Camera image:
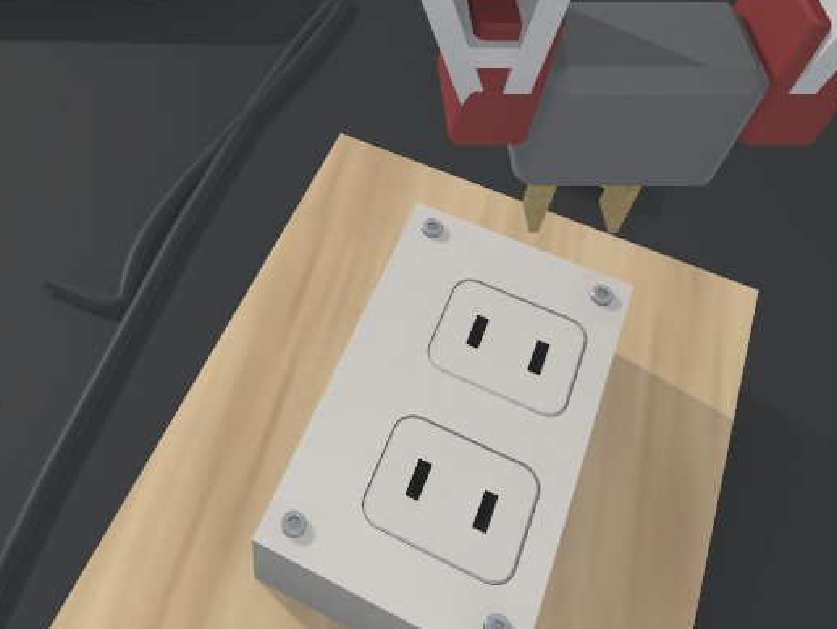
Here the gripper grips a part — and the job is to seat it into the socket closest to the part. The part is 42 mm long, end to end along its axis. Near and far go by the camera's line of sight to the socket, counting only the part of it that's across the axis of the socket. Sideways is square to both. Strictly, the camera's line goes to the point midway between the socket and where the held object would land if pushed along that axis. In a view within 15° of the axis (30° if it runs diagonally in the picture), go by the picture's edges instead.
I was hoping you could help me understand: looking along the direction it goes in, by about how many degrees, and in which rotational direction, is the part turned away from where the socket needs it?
27° counterclockwise

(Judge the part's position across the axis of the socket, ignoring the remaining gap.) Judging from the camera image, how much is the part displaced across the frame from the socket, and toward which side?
0.7 mm toward the right

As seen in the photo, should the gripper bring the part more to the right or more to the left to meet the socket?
It should bring it more to the left.

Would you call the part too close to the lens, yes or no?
No

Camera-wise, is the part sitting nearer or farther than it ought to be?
farther
